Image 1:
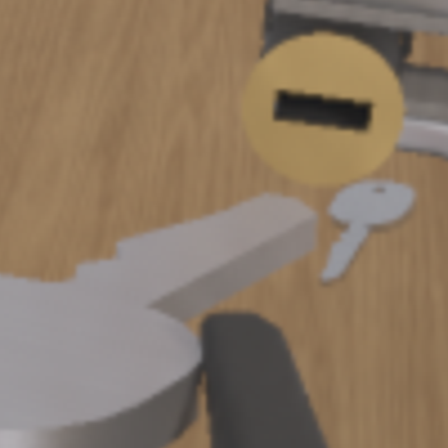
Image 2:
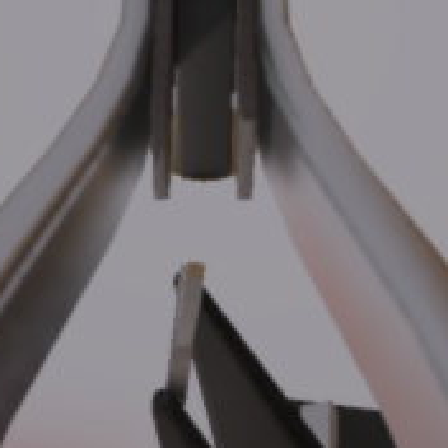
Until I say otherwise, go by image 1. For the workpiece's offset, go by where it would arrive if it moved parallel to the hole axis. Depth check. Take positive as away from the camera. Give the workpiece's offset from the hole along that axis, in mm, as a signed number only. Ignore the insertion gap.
-1

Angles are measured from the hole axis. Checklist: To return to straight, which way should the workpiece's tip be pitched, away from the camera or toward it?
The tip should be pitched 2° toward the camera.

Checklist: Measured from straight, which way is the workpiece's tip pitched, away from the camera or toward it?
The tip is pitched 2° away from the camera.

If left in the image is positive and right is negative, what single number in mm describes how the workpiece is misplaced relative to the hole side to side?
+2 mm

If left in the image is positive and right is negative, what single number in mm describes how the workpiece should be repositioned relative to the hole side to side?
-2 mm

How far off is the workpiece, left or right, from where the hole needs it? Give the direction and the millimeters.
2 mm left

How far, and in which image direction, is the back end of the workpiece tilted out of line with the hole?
21° to the left

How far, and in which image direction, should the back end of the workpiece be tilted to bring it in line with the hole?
21° to the right

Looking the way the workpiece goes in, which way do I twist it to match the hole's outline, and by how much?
Clockwise, 5°

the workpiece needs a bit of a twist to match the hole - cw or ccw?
cw
